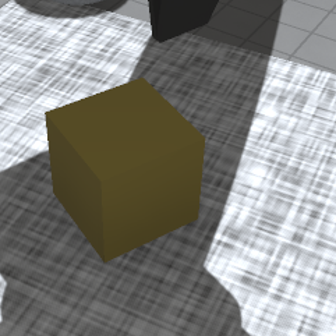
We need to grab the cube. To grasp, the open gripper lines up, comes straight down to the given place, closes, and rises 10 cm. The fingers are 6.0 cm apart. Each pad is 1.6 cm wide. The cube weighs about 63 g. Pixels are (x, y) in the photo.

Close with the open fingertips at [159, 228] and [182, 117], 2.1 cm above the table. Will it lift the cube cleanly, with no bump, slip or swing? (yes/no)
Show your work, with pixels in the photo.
Way in: clear.
The fingers overlap it by 2.0 cm from their tips.
They meet a corner or a slope.
That's too steep for friction to hold.
Answer: no
